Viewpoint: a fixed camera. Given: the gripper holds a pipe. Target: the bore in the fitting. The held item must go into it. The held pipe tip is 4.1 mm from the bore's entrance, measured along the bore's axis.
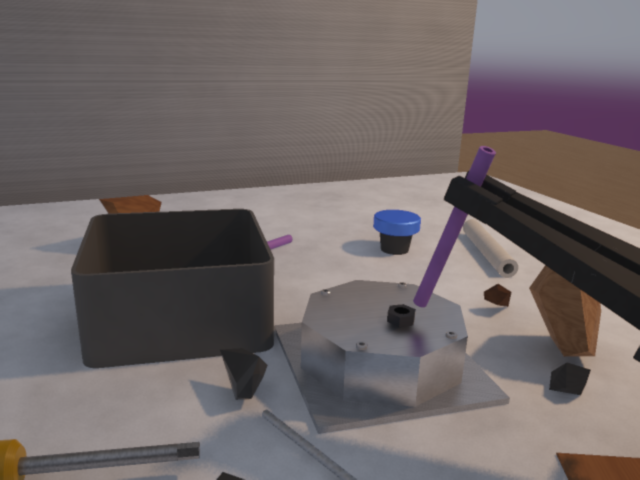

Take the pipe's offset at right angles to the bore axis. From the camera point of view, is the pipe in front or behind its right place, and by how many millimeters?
Behind, 5.0 mm
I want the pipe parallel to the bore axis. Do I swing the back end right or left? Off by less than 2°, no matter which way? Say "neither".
left
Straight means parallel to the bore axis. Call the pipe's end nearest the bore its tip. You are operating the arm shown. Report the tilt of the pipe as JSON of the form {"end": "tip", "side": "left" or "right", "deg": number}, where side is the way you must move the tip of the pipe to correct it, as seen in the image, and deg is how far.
{"end": "tip", "side": "right", "deg": 14}
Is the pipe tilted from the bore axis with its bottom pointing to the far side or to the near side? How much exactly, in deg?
far side, 11°
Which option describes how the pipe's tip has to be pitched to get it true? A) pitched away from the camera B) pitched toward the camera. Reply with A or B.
B
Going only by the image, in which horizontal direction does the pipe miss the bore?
Rightward
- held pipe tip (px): (420, 302)
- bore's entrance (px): (401, 310)
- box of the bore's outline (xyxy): [393, 307, 409, 314]
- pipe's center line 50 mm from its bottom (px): (450, 234)
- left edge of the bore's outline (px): (393, 309)
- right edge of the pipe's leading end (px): (426, 304)
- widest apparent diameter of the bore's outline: 16 px
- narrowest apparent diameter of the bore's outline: 7 px
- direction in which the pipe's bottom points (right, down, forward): [-0.24, 0.80, 0.55]
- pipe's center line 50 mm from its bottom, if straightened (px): (428, 223)
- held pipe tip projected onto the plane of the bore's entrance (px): (419, 308)
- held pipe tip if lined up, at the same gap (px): (402, 304)
